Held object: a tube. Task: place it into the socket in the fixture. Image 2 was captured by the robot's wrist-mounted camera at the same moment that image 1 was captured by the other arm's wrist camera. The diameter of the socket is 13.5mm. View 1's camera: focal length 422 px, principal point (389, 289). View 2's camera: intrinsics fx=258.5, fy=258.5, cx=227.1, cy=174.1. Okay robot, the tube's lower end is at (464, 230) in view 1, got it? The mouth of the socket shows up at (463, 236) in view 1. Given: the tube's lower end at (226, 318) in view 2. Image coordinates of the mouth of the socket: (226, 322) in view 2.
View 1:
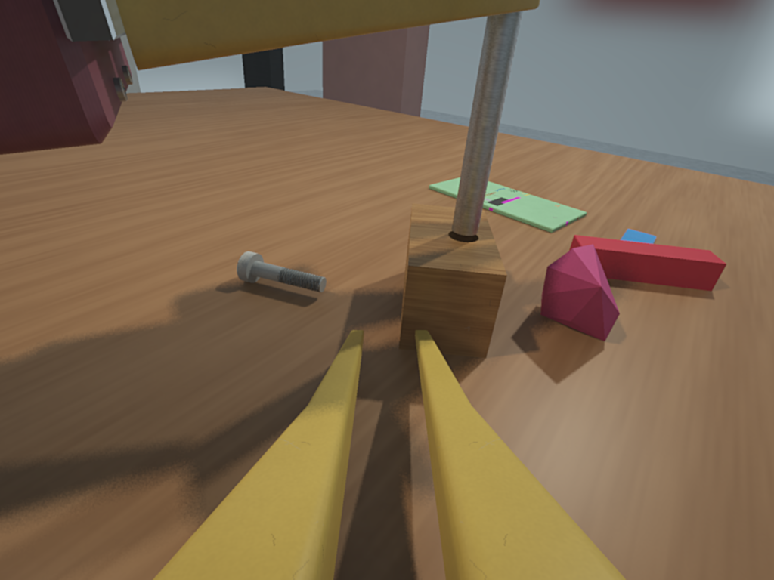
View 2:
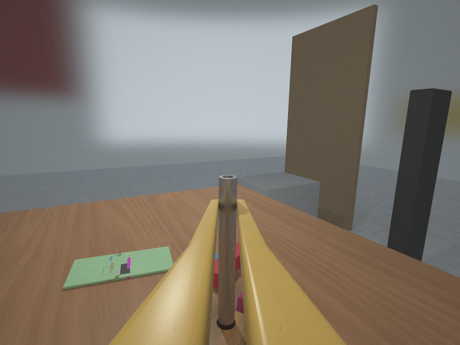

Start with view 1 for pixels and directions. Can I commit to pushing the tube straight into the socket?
Yes. It's lined up and straight, so slide it straight in.
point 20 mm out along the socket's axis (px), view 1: (471, 192)
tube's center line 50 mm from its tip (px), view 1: (487, 107)
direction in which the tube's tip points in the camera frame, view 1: [-0.08, 0.86, 0.51]
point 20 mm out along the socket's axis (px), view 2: (226, 297)
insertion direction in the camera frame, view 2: [-0.01, 0.98, 0.20]
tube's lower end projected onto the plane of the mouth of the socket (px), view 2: (226, 322)
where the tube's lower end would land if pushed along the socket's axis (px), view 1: (463, 236)
